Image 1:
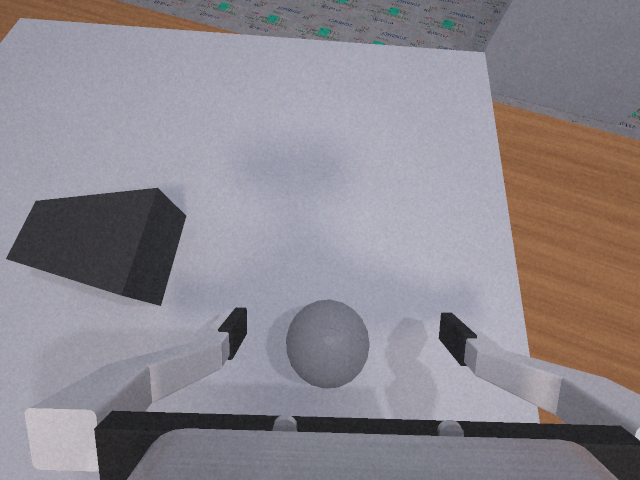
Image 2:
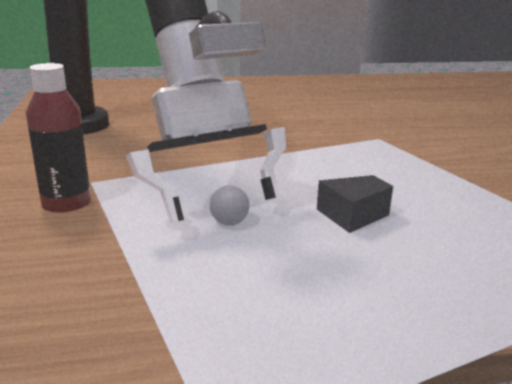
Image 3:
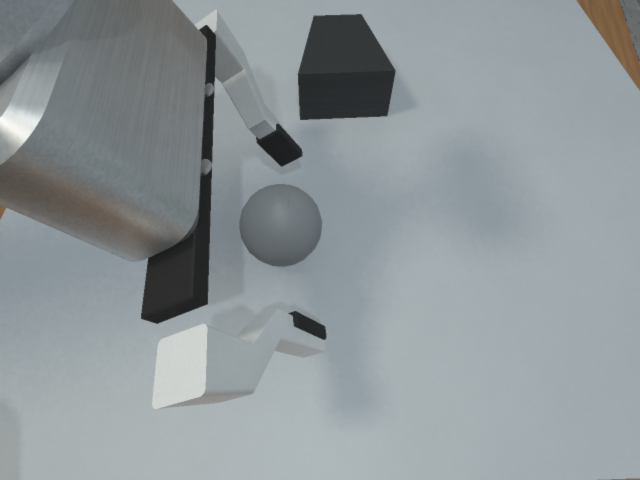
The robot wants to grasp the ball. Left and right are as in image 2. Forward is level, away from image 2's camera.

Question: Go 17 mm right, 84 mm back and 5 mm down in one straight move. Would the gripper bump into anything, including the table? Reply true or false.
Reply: false
